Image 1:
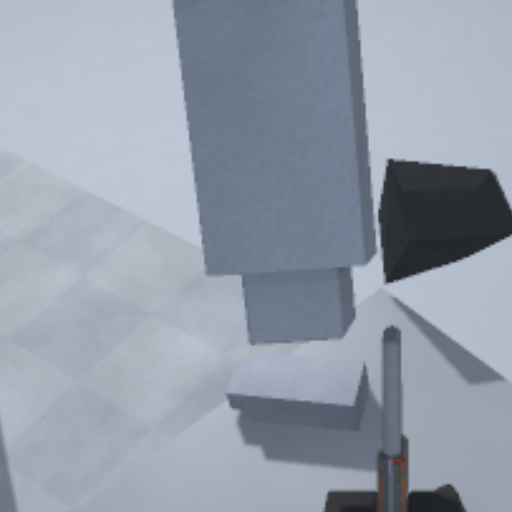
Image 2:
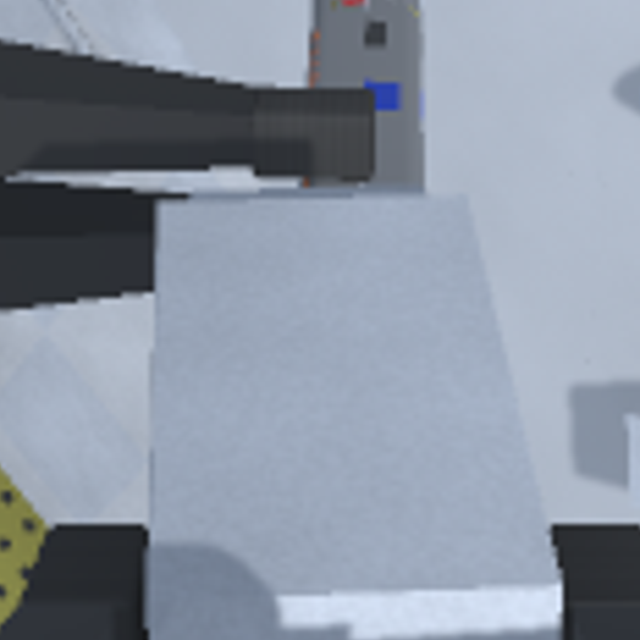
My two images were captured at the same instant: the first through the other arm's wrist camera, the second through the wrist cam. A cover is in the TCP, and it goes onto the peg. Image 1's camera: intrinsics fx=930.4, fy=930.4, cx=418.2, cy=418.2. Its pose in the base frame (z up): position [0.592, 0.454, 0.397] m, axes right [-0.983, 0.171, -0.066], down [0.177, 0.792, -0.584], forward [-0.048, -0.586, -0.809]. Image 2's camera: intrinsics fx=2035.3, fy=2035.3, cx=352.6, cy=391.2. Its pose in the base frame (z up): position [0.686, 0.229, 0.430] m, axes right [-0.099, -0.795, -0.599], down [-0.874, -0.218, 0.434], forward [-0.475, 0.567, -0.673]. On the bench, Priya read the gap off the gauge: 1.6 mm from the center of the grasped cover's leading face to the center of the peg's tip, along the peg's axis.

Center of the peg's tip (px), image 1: (391,333)
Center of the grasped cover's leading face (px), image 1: (306,330)
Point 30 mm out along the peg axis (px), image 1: (389,143)
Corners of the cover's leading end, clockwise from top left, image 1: (248,345), (274,323), (356,318), (343,339)
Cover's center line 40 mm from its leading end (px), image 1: (280,64)
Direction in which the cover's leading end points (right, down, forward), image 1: [0.07, 0.97, 0.23]
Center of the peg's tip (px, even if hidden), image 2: (357,345)
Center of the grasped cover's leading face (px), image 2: (308,248)
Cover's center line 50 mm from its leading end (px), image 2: (338,548)
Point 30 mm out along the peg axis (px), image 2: (352,532)
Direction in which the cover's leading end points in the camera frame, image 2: [-0.07, -0.55, 0.83]
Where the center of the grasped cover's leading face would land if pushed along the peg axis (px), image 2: (309,239)
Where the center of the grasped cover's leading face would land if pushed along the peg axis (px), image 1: (306,340)
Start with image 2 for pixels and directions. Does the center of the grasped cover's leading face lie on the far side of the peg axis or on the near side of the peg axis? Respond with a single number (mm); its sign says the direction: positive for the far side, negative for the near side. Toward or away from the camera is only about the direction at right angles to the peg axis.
-13.2
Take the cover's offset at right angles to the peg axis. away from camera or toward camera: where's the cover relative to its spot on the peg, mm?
toward camera, 13.2 mm
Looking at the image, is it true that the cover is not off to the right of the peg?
Yes
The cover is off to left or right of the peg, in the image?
Left
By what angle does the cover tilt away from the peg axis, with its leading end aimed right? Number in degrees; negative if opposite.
-5
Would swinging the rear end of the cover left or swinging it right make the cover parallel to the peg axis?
Left
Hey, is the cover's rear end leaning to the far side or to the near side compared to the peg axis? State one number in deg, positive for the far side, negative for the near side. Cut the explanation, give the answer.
-4
